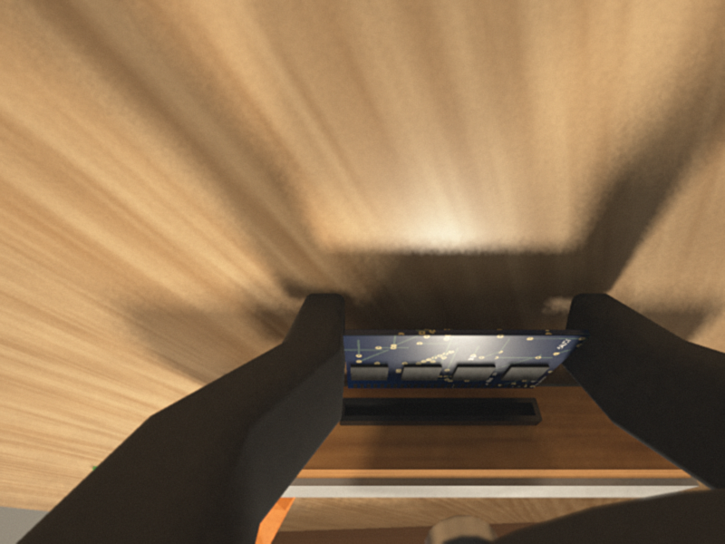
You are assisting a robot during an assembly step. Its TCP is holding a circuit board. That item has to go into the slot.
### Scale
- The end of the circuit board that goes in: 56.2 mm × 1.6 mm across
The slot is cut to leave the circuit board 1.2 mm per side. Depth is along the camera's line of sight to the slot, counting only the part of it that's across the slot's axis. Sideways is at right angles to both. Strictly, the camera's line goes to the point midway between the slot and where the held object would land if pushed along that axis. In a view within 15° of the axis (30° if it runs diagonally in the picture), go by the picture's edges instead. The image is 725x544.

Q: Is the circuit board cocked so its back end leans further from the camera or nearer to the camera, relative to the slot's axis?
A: nearer

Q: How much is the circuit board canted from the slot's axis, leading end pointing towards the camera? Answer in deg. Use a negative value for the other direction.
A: -2

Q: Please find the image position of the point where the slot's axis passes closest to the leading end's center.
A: (442, 402)

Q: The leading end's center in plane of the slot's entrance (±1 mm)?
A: no

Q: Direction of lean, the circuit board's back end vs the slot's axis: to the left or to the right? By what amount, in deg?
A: right, 1°

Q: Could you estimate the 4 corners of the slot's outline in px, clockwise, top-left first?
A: (344, 402), (532, 402), (536, 415), (344, 415)

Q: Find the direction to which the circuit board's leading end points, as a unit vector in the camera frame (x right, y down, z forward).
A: [0.00, 0.61, 0.79]

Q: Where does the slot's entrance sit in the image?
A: (439, 409)

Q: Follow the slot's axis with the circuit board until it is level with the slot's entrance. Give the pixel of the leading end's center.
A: (437, 392)

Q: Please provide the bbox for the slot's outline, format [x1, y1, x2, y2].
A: [344, 402, 536, 415]

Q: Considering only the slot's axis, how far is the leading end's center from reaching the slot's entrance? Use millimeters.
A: 6 mm

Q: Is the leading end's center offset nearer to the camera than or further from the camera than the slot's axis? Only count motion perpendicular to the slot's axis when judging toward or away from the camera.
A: further

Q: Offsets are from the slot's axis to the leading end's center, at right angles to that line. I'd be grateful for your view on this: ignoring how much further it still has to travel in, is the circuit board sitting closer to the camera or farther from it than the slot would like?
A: farther

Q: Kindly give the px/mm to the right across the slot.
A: 3.5

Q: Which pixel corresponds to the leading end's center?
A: (440, 385)

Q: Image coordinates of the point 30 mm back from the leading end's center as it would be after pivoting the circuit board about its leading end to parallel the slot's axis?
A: (460, 339)
